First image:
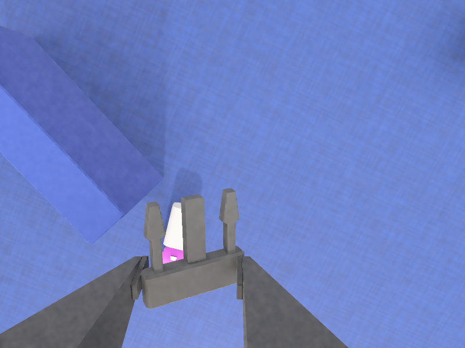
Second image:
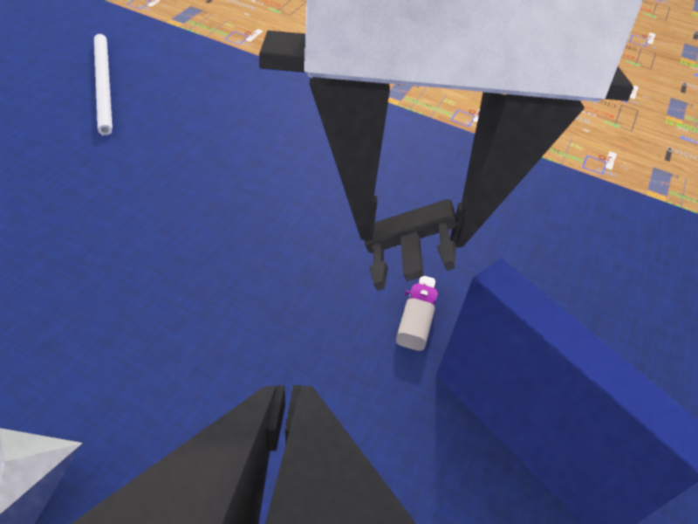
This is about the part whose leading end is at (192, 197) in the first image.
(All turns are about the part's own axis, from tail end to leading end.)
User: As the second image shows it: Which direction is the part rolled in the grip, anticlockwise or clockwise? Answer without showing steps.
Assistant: anticlockwise
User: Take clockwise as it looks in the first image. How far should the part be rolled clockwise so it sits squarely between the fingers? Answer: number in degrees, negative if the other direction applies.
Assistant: +28
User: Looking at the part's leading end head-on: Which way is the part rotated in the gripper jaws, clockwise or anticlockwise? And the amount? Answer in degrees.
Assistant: 28° anticlockwise
